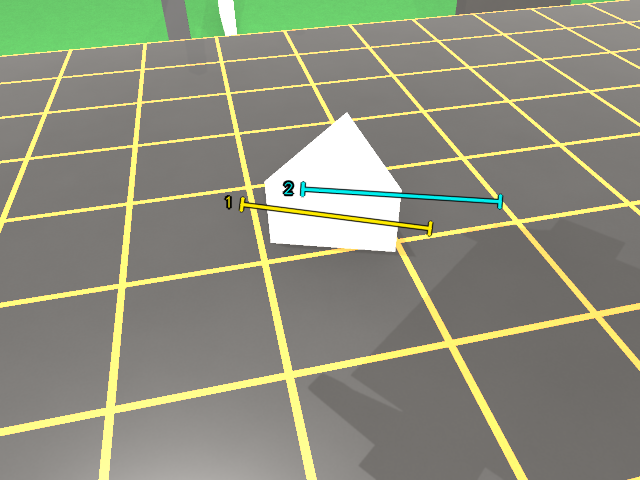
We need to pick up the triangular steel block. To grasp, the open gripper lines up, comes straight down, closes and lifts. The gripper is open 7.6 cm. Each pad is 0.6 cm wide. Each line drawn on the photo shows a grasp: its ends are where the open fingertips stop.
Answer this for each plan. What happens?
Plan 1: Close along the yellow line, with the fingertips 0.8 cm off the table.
It's held firmly, and lifts cleanly.
